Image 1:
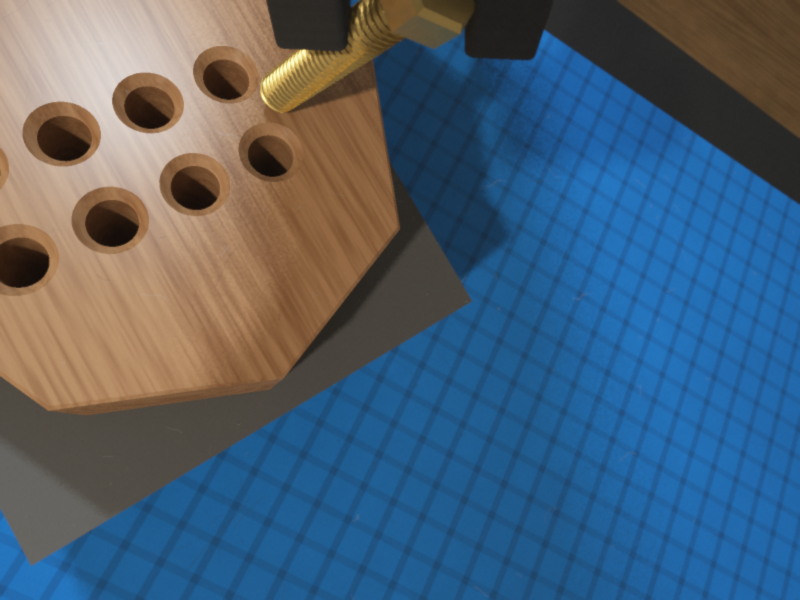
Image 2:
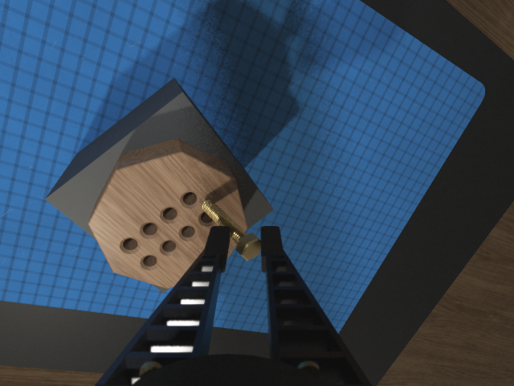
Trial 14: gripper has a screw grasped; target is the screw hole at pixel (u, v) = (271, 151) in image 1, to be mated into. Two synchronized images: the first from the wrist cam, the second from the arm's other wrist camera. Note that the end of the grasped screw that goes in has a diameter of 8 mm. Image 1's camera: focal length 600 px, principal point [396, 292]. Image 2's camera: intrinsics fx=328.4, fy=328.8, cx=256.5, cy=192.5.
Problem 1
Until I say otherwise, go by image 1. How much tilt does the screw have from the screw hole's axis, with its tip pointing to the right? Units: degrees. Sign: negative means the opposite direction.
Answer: -21
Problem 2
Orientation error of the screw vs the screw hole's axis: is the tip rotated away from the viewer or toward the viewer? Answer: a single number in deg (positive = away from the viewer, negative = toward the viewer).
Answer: 6
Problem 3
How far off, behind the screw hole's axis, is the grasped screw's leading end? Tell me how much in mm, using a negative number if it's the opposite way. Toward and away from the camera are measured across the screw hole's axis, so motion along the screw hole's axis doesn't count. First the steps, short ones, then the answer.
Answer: Image 1: tip at [278, 92], screw hole at [271, 151]
Image 2: tip at [207, 205], screw hole at [207, 218]
Let g be the gap along the axis, d the offset away from image 1's camera, and s the offset to the right in image 1
s ≈ -0.9 mm
In image 1 it looks 11.2 mm out along the axis: 0.44 g + 0.9 d + 0.01 s = 11.2
In image 2 it looks -8.0 mm out along the axis: 0.49 g - 0.84 d + 0.24 s = -8.0
Solving: g = 3.0 mm, d = 11.0 mm
=> 11.0
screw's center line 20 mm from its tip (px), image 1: [330, 56]
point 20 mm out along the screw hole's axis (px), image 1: [282, 98]
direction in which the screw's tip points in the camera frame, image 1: [-0.59, 0.03, 0.81]
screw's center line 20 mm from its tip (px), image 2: [224, 221]
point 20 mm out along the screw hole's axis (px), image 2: [212, 234]
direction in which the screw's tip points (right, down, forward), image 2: [-0.59, -0.45, 0.67]
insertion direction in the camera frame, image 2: [-0.27, -0.40, 0.87]
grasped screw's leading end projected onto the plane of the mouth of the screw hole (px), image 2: [206, 203]
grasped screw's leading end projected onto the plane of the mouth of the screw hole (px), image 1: [276, 100]
